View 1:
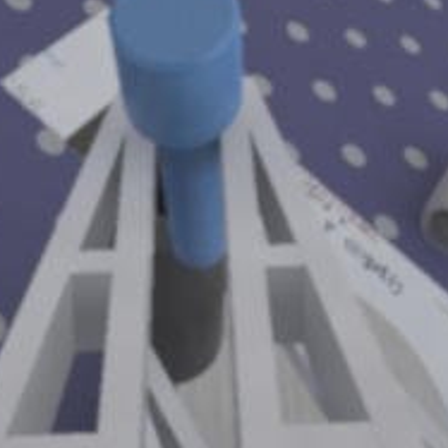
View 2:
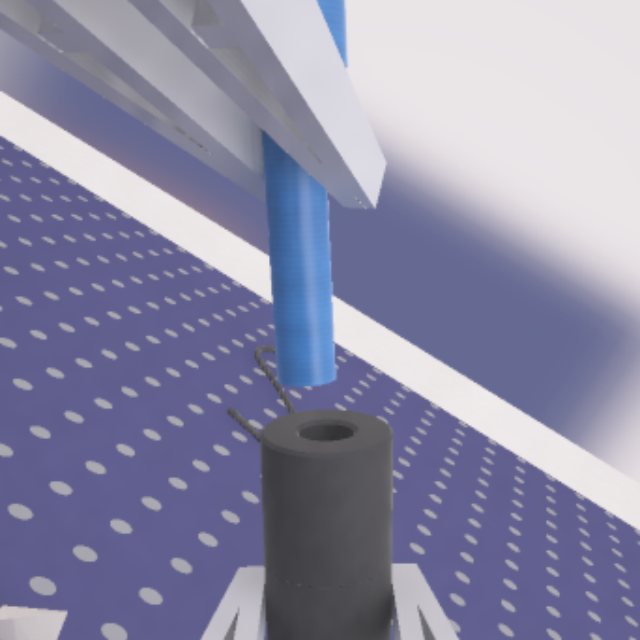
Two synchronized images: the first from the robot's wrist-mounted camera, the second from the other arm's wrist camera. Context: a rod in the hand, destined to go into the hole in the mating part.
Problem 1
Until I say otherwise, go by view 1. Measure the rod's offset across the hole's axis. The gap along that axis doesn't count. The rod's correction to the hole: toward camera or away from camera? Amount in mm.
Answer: Away from camera, 10.3 mm.
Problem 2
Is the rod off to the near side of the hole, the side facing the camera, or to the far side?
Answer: near
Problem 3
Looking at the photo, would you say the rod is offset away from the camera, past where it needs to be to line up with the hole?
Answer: No
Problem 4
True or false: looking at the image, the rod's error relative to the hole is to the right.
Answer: True
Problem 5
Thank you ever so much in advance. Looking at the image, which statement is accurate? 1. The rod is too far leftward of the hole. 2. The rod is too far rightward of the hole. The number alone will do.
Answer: 2
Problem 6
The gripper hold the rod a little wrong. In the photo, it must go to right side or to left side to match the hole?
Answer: Left side
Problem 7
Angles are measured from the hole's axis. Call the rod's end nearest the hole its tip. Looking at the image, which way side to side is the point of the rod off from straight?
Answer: Right
